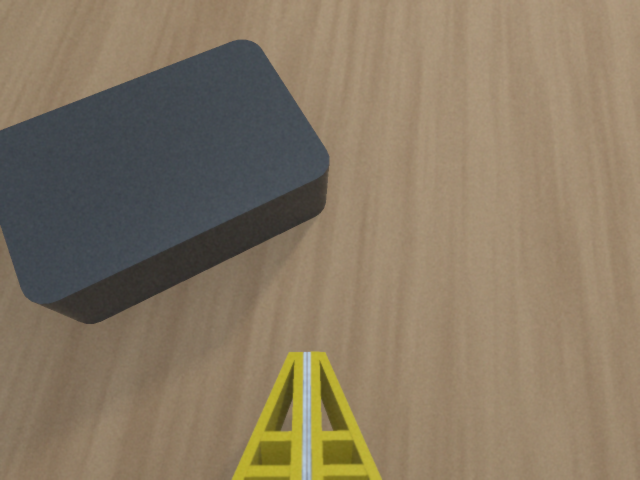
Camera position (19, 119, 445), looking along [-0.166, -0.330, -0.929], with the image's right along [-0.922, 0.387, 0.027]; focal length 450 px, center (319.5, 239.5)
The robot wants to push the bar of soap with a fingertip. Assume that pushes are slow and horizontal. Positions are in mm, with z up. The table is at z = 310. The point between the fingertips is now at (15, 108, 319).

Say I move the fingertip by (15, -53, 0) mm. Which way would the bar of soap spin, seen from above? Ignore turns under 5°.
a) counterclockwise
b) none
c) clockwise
b
